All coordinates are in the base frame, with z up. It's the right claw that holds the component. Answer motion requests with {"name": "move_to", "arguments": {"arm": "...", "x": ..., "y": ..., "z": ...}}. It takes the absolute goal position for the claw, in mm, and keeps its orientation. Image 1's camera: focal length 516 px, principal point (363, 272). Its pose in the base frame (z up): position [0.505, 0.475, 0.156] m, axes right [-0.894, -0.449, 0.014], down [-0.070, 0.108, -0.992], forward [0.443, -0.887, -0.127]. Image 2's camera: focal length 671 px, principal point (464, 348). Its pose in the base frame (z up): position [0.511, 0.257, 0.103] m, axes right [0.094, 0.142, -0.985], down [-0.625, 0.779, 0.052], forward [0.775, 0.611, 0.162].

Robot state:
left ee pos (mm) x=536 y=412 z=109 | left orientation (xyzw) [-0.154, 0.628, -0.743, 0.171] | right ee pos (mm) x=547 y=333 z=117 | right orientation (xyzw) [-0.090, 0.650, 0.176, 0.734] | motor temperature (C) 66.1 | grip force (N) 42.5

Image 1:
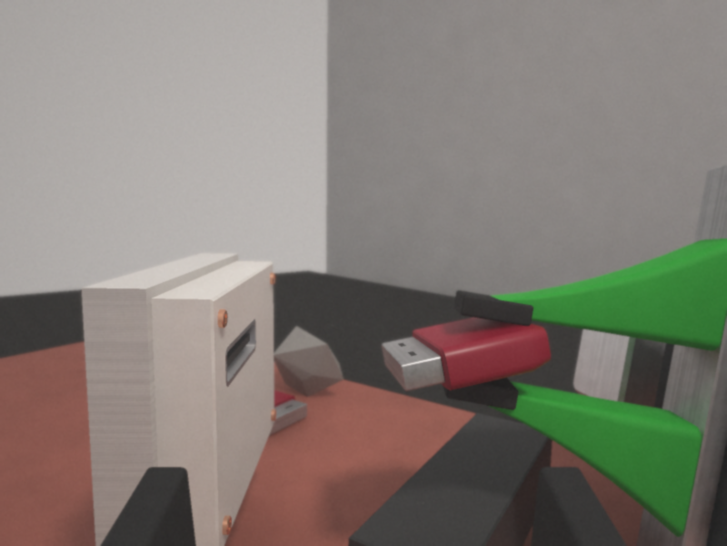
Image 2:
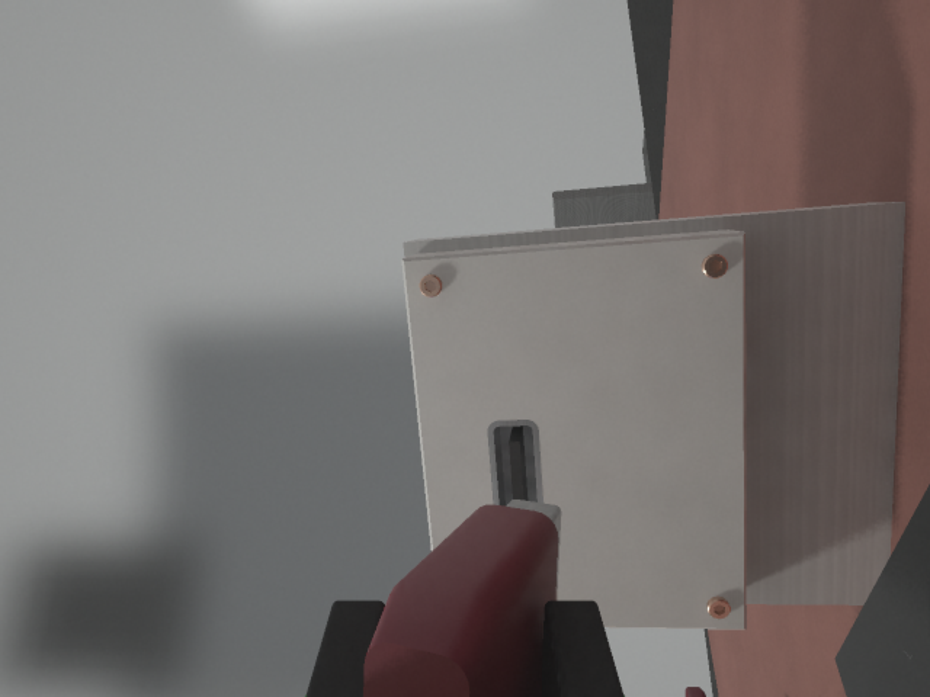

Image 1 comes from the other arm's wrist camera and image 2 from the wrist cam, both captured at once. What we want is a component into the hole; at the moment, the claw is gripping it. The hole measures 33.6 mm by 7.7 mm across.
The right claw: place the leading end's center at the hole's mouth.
{"name": "move_to", "arguments": {"arm": "right", "x": 583, "y": 354, "z": 122}}
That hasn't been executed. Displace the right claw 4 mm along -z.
{"name": "move_to", "arguments": {"arm": "right", "x": 547, "y": 333, "z": 113}}
